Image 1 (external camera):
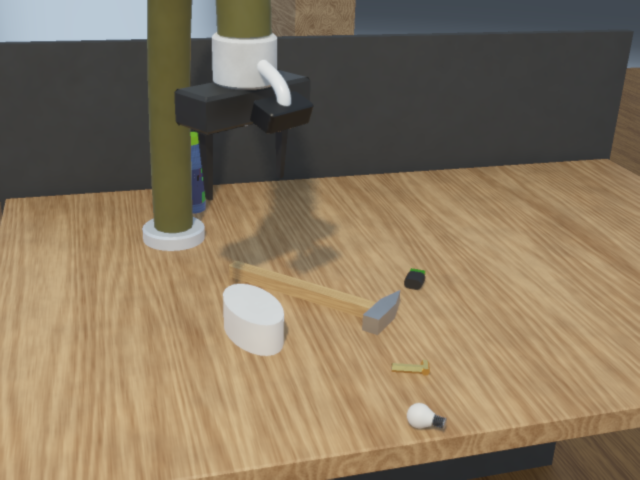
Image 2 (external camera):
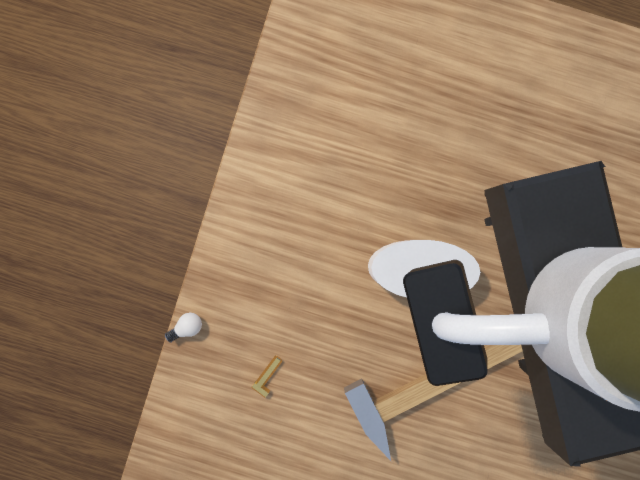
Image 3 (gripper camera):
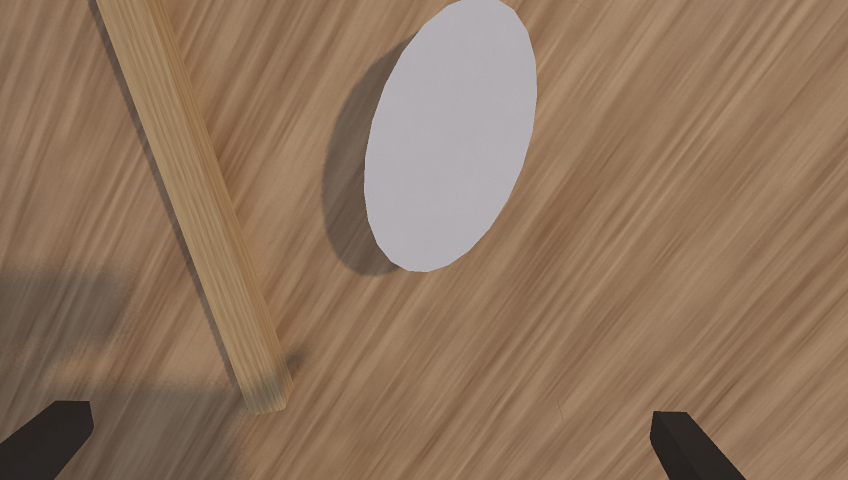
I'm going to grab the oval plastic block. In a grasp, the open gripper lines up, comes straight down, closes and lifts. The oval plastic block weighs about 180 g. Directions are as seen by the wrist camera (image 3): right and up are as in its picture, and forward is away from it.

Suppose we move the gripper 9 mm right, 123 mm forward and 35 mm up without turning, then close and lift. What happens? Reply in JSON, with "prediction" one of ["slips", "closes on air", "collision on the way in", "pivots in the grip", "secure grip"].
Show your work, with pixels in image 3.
Open fingertips: (293, 231) and (553, 235)
Their height above the table: 43 mm
Way in: clear.
Between the pads: nothing. They close 3 mm short of it.
Answer: {"prediction": "closes on air"}
